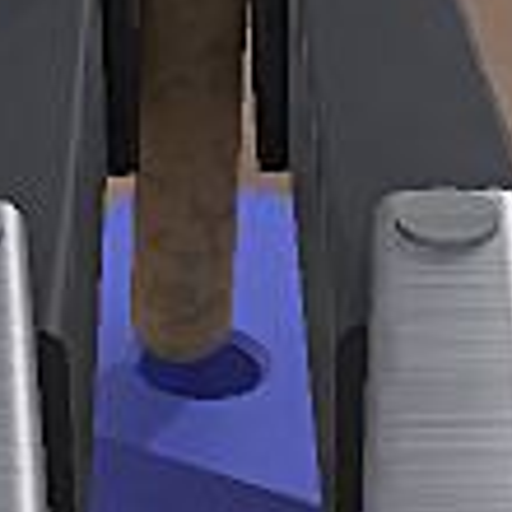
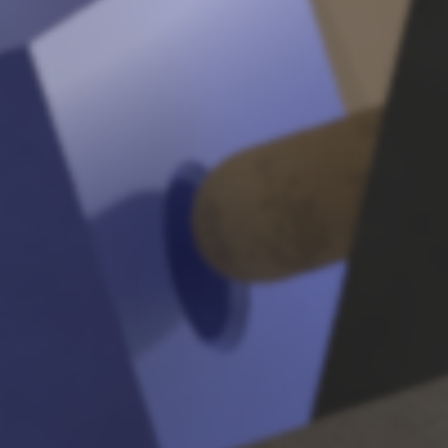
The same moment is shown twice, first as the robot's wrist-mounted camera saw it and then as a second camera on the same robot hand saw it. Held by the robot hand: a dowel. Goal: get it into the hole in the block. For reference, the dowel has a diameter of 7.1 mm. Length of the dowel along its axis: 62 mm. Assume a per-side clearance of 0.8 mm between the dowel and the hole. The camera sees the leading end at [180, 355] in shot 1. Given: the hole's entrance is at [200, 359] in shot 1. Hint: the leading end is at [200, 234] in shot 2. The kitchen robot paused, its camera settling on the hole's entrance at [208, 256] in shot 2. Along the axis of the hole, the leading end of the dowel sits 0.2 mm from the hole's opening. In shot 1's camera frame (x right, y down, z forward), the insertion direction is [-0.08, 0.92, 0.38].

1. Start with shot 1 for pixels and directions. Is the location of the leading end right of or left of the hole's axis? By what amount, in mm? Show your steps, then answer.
Leading end at [180, 355], hole at [200, 359]
Gap along the axis ≈ 0.2 mm
Pushed straight in, it lands at [180, 357]
Its miss has a component of 20.2 px left
Scale that way ≈ 14.42 px/mm
Offset = 20.2 / 14.42 = 1.4 mm
=> 1.4 mm left

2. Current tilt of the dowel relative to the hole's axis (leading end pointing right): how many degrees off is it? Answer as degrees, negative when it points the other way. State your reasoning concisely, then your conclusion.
Leading end at [180, 355]
20 mm back along its center line: [190, 92]
If it were straight, that would be at [202, 95]
The difference has a component of 12.8 px left
At about 15.08 px/mm, that's 12.8 / 15.08 = 0.8 mm
Its tail end leans asin(0.8 / 20) = 2° that way, so its leading end points right
=> 2

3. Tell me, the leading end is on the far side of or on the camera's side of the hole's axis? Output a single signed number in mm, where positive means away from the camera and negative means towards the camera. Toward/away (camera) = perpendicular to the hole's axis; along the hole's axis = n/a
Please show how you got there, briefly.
Shot 1: leading end at [180, 355], hole at [200, 359]
Shot 2: leading end at [200, 234], hole at [208, 256]
Let g be the gap along the axis, d the offset away from shot 1's camera, and s the offset to the right in shot 1
s ≈ -1.4 mm
In shot 1 it looks 0.2 mm out along the axis: 0.85 g + 0.52 d = 0.2
In shot 2 it looks -1.2 mm across the axis (down is positive): -0.57 d + 0.82 s = -1.2
Solving: g = 0.2 mm, d = 0.1 mm
=> 0.1

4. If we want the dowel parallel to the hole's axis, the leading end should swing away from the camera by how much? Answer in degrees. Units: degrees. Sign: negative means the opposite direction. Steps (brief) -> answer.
If it were straight, the dowel would be seen about 59° from end-on
It's seen about 59° from end-on
Its tail end leans 59 - 59 = 0°
=> 0
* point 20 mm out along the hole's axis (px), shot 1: [223, 99]
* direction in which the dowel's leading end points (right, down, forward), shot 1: [-0.04, 0.93, 0.36]
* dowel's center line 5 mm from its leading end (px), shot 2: [290, 205]
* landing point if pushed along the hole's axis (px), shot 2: [197, 235]

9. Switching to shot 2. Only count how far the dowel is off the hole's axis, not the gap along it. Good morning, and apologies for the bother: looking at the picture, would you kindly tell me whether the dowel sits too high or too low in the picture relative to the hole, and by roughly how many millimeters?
Too high, by 1.2 mm

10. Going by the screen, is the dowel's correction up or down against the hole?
The correction is down on the screen.

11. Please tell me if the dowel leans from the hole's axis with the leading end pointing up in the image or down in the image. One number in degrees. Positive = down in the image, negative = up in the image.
2
